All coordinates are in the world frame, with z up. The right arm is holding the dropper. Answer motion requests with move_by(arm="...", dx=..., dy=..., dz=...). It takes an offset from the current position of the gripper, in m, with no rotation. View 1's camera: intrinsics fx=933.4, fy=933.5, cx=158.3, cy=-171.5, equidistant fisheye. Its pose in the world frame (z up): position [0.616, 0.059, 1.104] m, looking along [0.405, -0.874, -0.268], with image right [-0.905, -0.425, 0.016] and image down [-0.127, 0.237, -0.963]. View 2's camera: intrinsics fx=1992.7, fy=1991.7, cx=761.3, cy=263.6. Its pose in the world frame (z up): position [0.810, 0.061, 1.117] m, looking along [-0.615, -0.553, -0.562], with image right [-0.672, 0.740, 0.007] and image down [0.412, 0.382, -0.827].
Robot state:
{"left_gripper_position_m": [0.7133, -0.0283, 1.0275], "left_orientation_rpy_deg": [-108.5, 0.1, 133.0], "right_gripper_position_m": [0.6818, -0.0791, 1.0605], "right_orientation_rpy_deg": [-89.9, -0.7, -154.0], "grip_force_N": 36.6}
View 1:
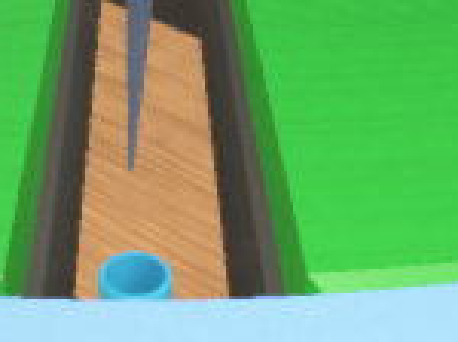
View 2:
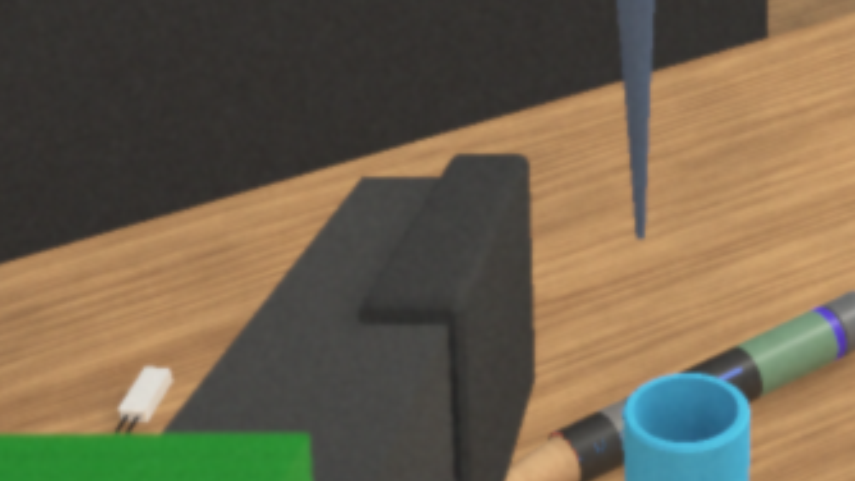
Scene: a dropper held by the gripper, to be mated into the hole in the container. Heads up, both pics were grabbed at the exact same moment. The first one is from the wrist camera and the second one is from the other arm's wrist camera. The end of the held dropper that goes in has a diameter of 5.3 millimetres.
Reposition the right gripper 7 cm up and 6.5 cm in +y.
move_by(arm="right", dx=0.0000, dy=0.0650, dz=0.0700)
